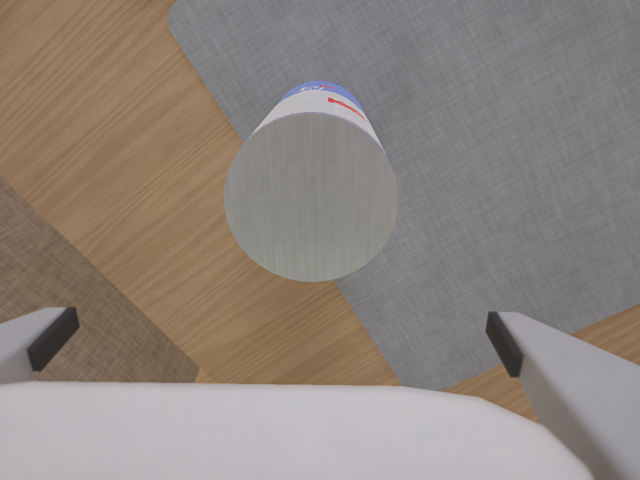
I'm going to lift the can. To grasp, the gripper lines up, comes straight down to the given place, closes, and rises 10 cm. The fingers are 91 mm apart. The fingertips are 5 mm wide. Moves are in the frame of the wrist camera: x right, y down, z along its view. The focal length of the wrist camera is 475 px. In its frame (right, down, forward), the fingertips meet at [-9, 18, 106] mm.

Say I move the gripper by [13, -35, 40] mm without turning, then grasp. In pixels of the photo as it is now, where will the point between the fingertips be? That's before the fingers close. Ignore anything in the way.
[334, 183]

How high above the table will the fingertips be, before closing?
129 mm

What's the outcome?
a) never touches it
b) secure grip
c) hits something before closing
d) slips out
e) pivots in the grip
b
